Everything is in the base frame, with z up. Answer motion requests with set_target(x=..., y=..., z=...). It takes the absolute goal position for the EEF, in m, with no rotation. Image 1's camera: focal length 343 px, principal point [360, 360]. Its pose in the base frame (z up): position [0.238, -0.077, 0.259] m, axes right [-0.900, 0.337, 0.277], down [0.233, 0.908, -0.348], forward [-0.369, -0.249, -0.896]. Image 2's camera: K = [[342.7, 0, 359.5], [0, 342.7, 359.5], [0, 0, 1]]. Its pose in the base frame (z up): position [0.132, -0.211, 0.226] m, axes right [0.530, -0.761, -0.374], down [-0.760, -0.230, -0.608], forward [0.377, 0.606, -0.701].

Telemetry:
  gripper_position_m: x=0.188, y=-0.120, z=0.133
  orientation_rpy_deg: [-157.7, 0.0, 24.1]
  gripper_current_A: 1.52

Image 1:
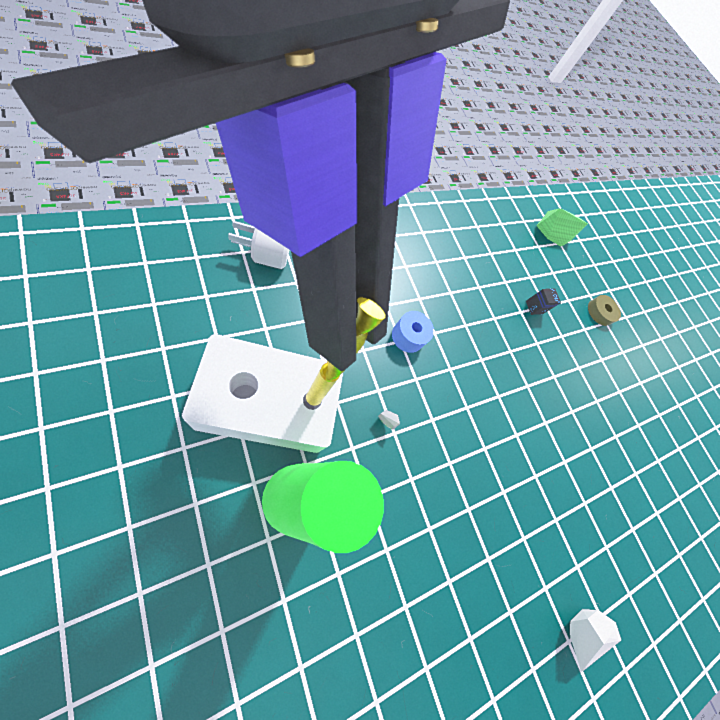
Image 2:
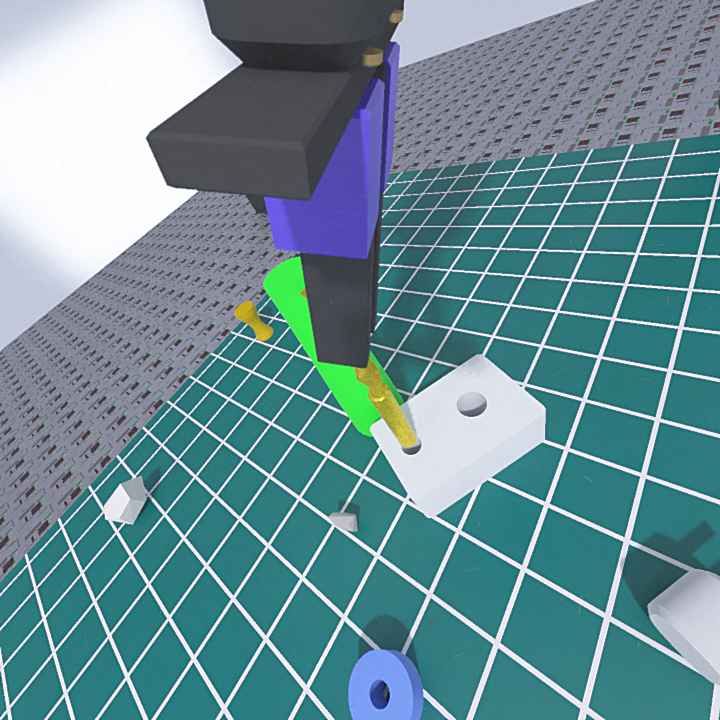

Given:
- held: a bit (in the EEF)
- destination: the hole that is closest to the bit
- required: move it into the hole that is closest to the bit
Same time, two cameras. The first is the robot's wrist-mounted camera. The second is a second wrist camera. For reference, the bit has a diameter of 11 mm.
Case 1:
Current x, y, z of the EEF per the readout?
x=0.188, y=-0.120, z=0.133
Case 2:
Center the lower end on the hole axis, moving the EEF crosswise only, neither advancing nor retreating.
set_target(x=0.188, y=-0.120, z=0.133)
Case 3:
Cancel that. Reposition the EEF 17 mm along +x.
set_target(x=0.205, y=-0.120, z=0.133)
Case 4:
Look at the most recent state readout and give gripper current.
1.52 A
